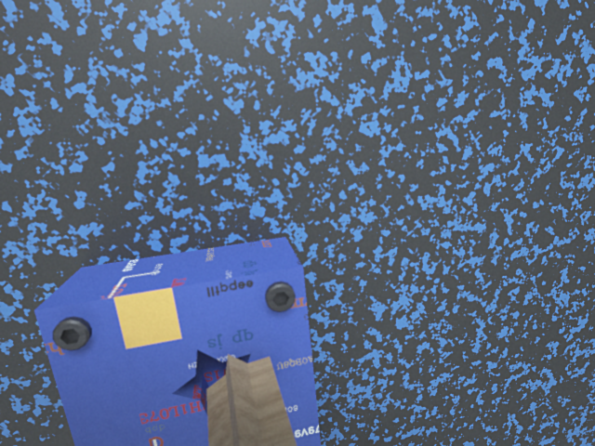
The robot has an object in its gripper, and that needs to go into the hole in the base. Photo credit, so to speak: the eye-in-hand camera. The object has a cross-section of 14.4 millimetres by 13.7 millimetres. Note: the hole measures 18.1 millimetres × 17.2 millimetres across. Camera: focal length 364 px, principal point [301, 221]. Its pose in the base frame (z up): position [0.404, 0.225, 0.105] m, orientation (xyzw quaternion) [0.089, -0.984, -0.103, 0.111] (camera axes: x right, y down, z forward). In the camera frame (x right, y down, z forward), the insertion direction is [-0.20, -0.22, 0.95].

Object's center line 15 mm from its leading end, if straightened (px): [247, 435]
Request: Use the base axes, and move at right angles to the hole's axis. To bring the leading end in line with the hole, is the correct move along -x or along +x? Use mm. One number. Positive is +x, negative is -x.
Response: 5.0
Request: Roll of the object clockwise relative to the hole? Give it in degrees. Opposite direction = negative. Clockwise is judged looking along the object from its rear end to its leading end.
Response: 1
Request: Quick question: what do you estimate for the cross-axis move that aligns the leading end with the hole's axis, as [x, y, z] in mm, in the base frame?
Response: [5.0, 1.6, 0.0]
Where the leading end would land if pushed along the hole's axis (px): [242, 378]
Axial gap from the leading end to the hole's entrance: 0.7 mm
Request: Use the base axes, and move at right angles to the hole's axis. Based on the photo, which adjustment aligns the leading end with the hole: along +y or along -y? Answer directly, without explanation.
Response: +y
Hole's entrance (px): [218, 383]
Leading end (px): [243, 380]
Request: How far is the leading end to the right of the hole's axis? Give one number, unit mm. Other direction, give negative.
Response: 5.2
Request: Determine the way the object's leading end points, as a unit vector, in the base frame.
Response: [0.07, -0.02, -1.00]
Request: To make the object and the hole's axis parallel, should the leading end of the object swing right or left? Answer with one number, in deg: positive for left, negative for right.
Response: -4
